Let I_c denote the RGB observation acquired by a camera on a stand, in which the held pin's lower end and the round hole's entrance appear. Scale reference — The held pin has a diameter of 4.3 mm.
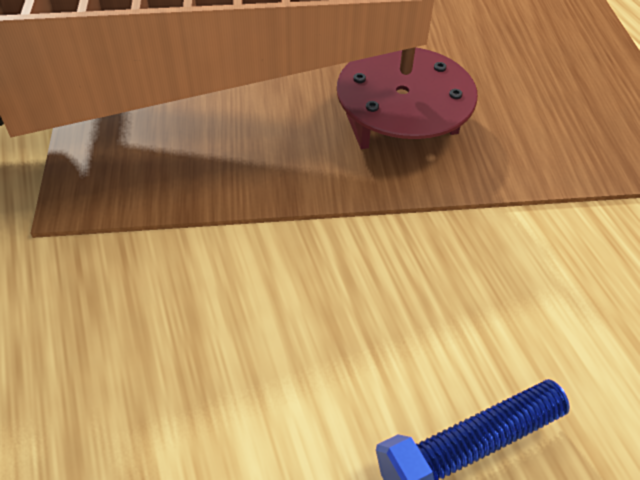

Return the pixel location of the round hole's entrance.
(402, 89)

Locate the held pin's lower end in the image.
(405, 73)

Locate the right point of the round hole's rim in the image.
(409, 90)

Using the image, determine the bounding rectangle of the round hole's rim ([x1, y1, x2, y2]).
[395, 85, 409, 94]

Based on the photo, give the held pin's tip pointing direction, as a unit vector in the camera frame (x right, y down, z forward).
[-0.02, 0.63, 0.77]

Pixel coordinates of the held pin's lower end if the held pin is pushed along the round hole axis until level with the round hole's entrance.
(403, 89)

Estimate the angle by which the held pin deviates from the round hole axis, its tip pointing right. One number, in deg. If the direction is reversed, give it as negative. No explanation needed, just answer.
0
